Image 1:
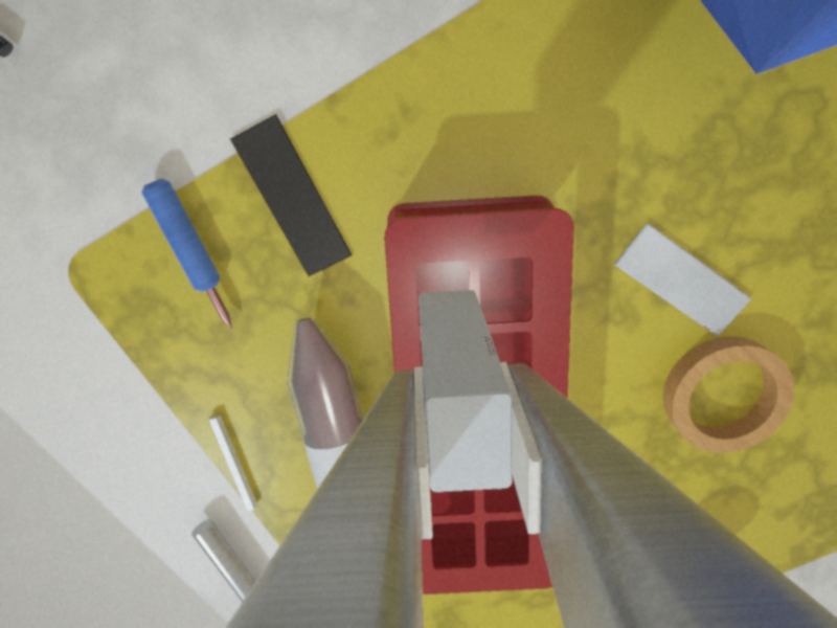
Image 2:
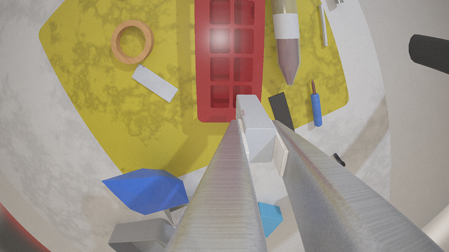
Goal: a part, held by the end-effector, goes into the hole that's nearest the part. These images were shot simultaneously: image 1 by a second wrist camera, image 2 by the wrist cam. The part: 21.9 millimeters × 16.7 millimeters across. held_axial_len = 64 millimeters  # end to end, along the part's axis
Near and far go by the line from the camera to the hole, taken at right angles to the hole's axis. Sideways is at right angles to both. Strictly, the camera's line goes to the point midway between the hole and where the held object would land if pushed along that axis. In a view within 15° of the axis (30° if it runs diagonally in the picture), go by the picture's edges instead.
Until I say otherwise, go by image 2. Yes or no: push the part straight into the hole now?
Yes. It's lined up and straight, so slide it straight in.
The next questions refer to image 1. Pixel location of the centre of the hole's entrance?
(443, 295)
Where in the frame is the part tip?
(448, 325)
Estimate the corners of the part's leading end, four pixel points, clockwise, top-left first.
(418, 292), (475, 289), (477, 357), (422, 360)
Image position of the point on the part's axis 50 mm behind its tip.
(463, 408)
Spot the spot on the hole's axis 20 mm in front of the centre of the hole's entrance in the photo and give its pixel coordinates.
(446, 314)
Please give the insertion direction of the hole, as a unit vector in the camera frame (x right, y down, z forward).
[-0.01, -0.35, 0.94]
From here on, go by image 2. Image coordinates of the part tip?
(245, 107)
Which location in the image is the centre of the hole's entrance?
(242, 96)
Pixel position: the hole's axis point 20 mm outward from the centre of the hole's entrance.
(244, 103)
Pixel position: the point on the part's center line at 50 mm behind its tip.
(255, 134)
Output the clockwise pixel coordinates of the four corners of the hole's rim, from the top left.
(233, 85), (252, 85), (250, 108), (232, 108)
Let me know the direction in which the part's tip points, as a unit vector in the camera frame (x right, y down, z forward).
[0.00, -0.44, 0.90]
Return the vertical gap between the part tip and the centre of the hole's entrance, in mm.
29.6 mm
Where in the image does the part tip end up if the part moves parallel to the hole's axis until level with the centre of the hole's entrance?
(242, 96)
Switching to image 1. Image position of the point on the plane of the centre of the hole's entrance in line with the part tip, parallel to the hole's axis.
(443, 295)
